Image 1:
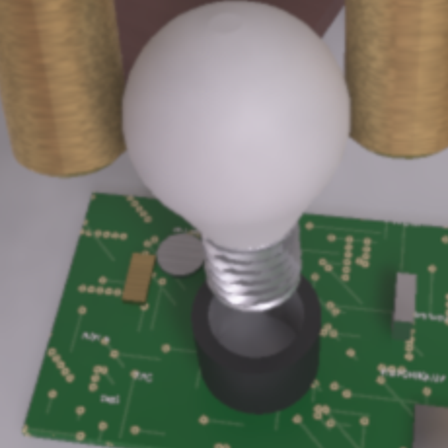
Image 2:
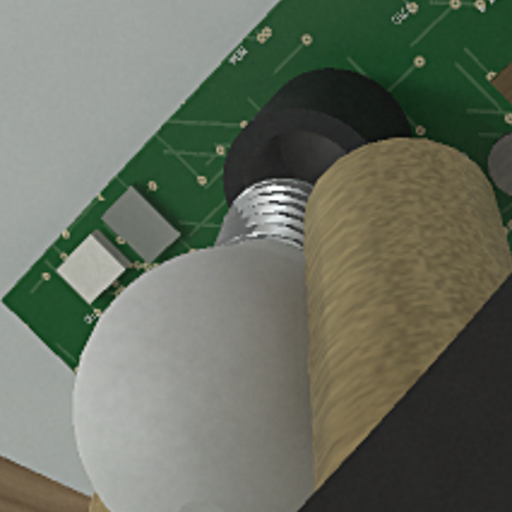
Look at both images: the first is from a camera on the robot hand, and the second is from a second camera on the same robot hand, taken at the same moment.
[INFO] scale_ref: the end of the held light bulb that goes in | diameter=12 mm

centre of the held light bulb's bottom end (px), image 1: [254, 276]
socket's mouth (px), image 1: [256, 313]
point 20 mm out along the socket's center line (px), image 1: [250, 229]
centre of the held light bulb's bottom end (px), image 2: [287, 231]
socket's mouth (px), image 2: [304, 190]
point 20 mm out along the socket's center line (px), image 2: [238, 285]
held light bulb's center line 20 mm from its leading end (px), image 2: [250, 357]
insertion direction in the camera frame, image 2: [0.30, -0.36, 0.88]
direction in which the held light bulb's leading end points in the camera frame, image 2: [0.16, -0.42, 0.90]
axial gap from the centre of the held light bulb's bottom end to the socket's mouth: 8 mm
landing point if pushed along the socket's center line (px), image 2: [311, 196]
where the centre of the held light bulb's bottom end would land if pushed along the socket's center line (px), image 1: [256, 307]

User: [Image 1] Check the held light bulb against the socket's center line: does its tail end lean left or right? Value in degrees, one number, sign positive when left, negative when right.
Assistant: +1.8

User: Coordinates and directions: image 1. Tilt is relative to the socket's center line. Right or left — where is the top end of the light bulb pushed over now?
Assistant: It is pushed over to the left.

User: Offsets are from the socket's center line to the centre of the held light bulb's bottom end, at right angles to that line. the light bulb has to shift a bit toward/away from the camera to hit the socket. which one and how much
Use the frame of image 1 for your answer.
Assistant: toward, 1 mm

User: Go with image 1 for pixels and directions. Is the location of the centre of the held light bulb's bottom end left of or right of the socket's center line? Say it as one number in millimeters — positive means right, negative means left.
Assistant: 0

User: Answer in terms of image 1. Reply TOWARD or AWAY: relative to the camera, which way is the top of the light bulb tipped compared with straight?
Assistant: AWAY

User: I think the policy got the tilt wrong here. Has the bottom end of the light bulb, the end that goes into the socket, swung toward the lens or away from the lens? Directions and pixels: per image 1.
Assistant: toward

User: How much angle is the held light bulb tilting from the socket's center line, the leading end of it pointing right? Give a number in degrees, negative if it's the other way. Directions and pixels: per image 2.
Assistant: -8.7
